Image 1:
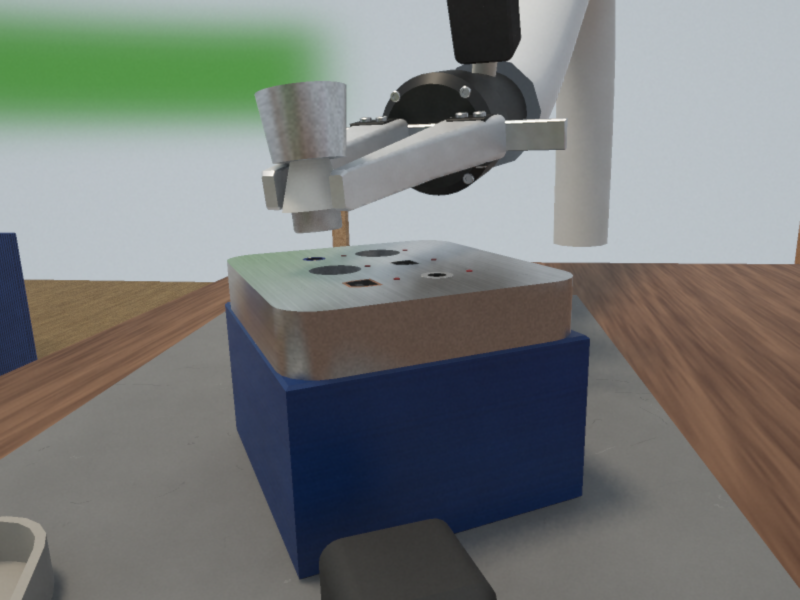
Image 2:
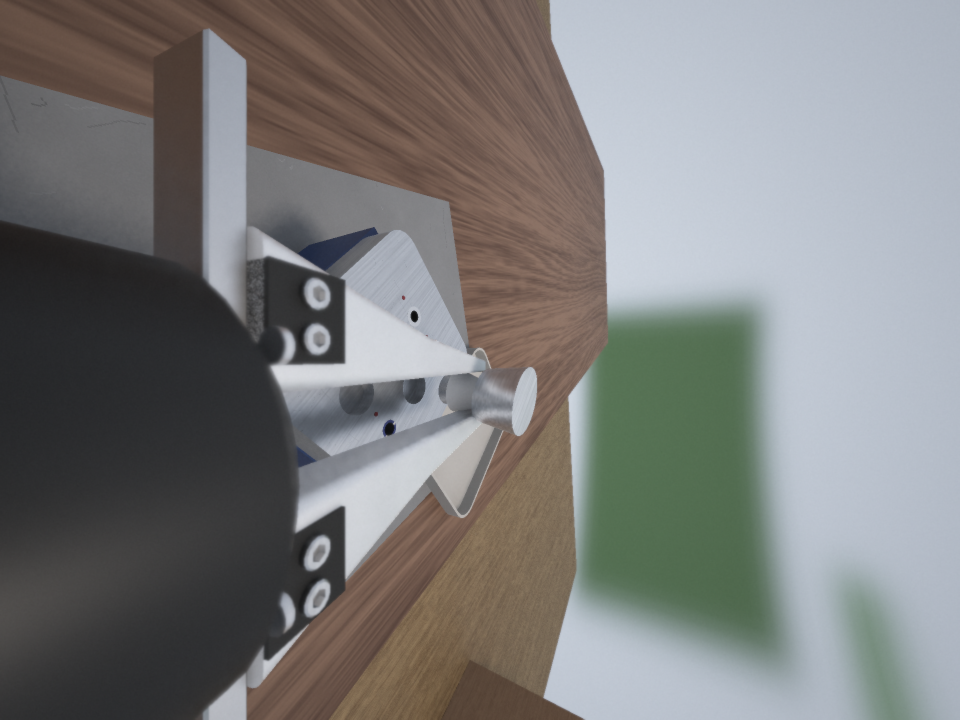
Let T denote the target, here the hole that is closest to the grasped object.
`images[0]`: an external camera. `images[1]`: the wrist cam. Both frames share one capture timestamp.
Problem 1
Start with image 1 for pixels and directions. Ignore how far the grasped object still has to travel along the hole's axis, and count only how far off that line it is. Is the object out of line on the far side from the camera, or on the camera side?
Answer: On the camera side, 6.6 mm.
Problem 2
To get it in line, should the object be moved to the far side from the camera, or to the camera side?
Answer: To the far side from the camera, 6.6 mm.
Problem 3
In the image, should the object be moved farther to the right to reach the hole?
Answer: Yes
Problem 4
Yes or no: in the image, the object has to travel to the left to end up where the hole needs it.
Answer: No
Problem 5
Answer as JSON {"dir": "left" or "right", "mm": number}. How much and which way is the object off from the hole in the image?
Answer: {"dir": "left", "mm": 4.7}
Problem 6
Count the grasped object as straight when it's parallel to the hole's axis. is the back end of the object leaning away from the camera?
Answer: yes
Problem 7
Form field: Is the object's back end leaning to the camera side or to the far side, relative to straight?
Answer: The back end leans 2.4° to the far side.
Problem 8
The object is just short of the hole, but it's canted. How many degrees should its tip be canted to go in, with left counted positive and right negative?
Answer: +4.2°
